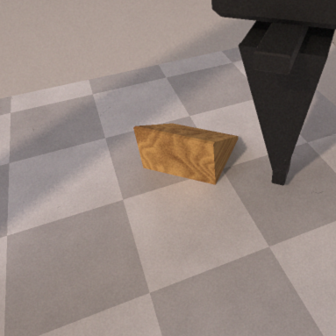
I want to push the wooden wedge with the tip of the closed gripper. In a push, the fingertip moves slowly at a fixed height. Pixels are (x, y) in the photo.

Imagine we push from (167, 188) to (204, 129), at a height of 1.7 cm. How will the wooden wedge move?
It slides, and turns counterclockwise by about 35° (seen from above).
